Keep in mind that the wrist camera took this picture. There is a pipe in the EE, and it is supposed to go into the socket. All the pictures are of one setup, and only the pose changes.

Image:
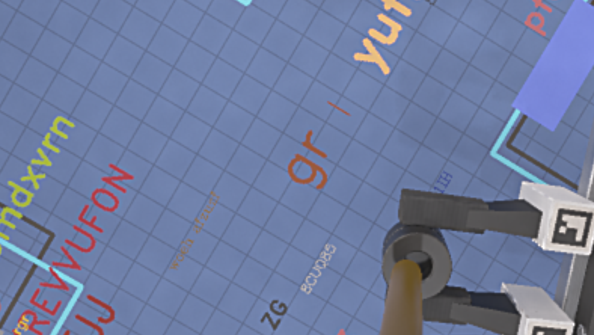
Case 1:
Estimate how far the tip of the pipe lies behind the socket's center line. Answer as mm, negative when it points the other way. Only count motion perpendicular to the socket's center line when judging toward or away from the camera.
-1.0
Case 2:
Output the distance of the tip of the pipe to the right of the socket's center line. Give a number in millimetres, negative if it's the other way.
-3.8
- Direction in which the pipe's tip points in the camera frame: [0.02, -0.13, 0.99]
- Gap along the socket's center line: 8.6 mm

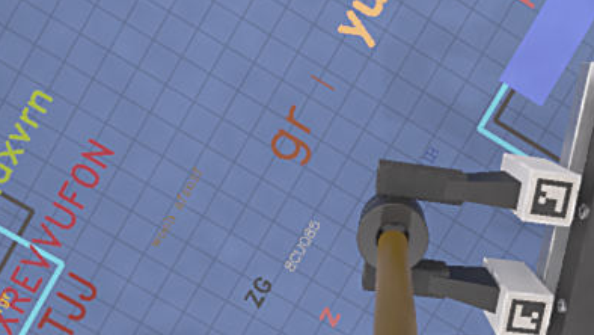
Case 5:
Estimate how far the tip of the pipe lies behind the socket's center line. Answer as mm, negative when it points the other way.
0.0
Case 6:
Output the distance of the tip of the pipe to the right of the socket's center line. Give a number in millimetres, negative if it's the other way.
0.0
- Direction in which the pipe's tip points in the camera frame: [-0.03, -0.25, 0.97]
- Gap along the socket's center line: 6.0 mm

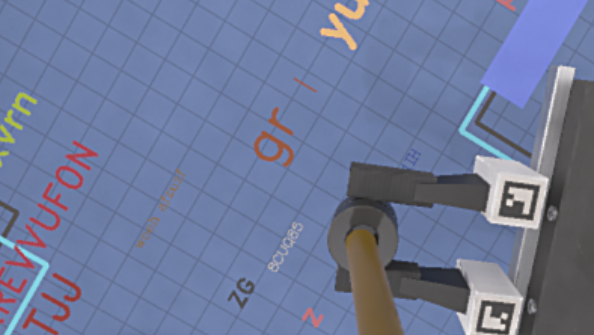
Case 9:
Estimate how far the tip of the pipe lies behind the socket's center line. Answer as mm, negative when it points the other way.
-1.7
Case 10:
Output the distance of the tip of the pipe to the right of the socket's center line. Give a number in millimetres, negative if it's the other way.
-0.5
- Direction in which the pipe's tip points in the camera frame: [-0.13, -0.25, 0.96]
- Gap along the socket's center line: 8.9 mm

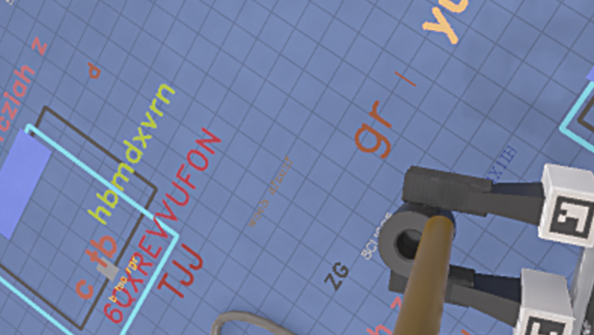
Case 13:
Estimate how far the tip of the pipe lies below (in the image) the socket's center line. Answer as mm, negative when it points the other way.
-8.9
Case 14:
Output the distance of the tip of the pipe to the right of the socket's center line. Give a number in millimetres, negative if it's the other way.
11.0
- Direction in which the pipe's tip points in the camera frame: [0.13, -0.30, 0.95]
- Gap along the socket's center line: 8.4 mm
